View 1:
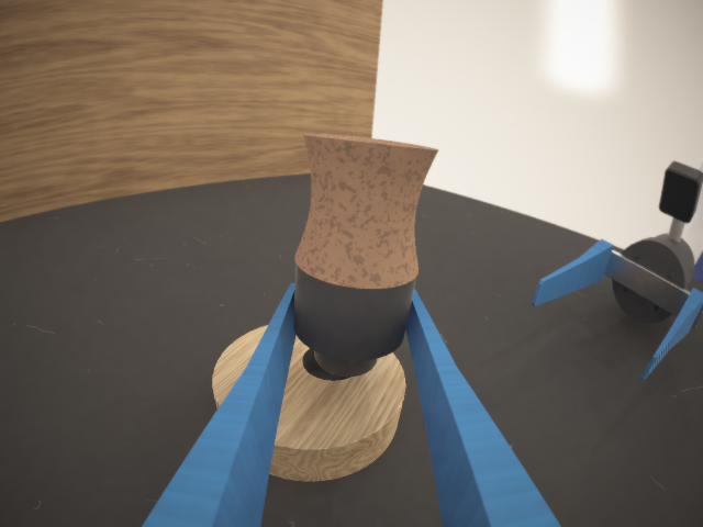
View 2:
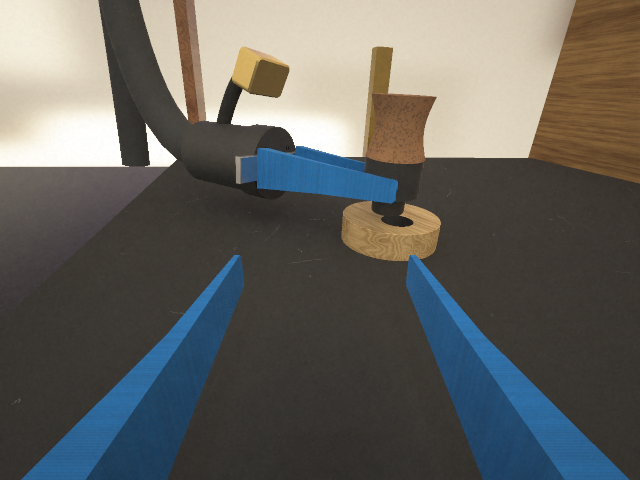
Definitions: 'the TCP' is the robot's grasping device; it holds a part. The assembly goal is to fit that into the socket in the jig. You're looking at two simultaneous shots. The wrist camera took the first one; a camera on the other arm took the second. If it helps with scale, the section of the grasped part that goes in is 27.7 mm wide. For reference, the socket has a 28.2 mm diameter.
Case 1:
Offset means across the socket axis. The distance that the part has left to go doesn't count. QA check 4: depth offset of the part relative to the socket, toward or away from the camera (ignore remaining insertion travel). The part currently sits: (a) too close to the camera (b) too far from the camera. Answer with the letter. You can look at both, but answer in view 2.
a
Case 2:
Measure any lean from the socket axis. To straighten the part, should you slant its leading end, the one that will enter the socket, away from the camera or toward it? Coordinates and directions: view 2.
toward
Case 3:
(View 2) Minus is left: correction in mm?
9.7 mm
